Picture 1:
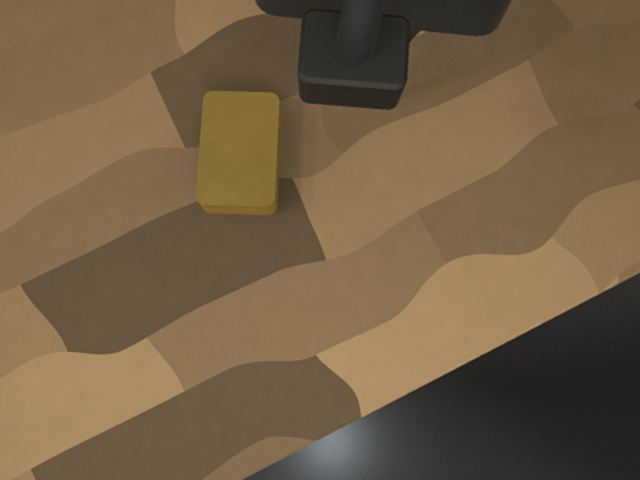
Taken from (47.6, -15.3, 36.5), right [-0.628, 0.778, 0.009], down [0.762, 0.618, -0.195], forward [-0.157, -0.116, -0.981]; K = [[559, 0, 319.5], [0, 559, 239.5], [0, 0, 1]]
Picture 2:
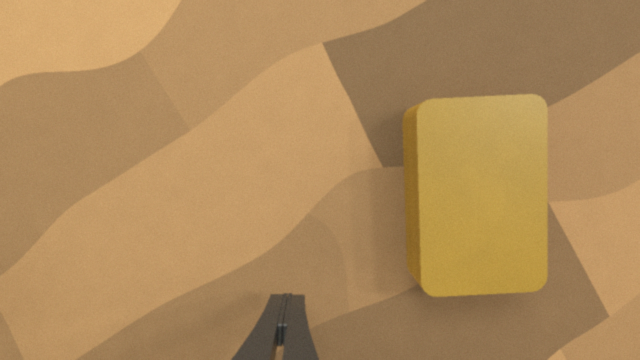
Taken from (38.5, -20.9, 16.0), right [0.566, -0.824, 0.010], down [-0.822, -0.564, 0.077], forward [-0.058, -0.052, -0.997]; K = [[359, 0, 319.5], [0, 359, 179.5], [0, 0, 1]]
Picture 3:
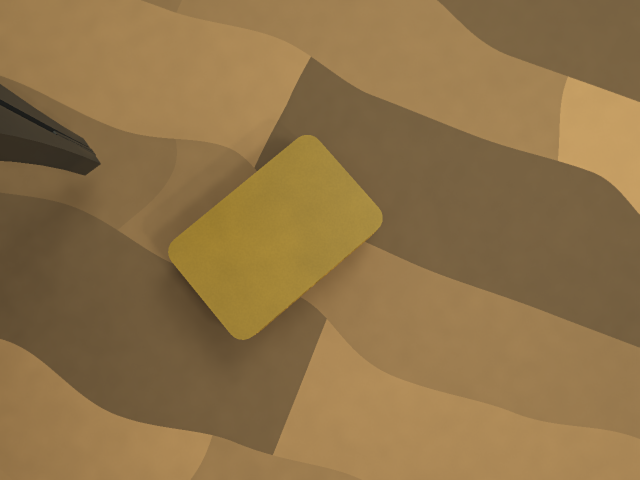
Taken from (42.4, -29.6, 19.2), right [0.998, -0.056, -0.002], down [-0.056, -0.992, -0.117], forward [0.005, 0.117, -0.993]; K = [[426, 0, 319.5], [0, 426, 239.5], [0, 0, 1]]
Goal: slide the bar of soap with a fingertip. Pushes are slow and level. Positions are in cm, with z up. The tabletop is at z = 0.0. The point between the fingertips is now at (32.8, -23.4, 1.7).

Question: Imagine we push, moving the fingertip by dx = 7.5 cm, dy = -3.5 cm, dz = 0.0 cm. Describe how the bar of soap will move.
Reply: It slides along with almost no turn.

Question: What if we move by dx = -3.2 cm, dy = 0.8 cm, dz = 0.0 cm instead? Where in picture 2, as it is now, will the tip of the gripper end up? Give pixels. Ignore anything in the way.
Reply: (228, 352)
